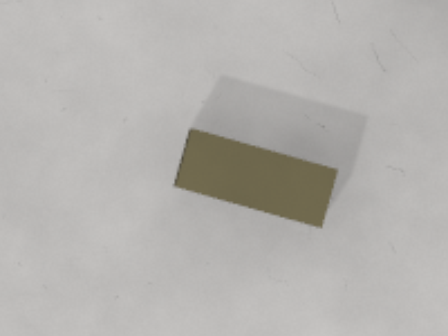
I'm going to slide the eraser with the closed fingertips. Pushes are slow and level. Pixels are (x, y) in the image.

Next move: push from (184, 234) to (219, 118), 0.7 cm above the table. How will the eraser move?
It slides, and turns clockwise by about 55° (seen from above).
